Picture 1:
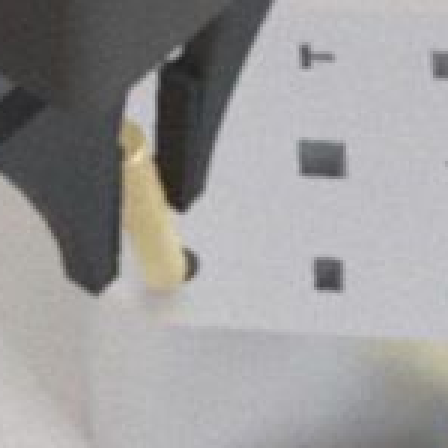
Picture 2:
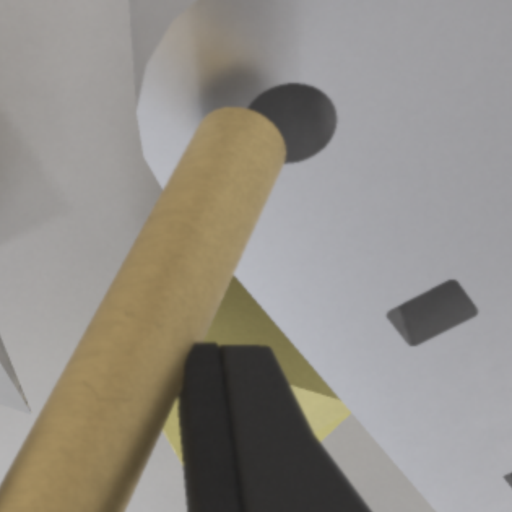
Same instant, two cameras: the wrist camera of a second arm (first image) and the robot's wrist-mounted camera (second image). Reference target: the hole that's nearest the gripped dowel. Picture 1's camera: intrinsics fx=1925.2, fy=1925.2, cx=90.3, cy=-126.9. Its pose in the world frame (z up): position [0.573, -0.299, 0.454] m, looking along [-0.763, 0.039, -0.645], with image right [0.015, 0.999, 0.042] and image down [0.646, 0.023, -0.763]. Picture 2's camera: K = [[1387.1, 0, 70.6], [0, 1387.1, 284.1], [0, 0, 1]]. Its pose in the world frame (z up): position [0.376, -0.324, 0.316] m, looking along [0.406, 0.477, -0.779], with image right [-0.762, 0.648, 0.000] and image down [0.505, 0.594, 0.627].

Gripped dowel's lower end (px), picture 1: [163, 268]
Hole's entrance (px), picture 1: [177, 264]
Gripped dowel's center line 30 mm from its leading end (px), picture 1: [135, 188]
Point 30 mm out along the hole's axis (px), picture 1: [193, 122]
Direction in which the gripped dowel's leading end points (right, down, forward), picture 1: [0.15, 0.52, 0.84]
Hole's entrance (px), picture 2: [289, 124]
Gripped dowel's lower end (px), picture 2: [241, 144]
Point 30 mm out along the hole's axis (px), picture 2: [357, 422]
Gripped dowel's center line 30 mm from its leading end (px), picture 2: [88, 448]
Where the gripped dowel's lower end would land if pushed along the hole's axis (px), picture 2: [237, 125]
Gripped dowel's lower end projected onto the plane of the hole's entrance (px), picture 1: [162, 279]
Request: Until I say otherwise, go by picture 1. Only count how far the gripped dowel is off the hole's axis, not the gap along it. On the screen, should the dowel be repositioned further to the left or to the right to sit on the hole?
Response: It should be repositioned further to the right.
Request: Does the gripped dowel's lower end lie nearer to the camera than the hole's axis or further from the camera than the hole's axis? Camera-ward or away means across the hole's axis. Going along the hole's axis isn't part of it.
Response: Nearer
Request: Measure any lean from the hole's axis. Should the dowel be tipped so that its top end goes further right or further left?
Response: right
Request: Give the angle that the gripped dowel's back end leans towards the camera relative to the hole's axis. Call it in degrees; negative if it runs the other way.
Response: 20
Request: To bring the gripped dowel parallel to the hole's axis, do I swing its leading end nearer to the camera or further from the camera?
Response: Nearer
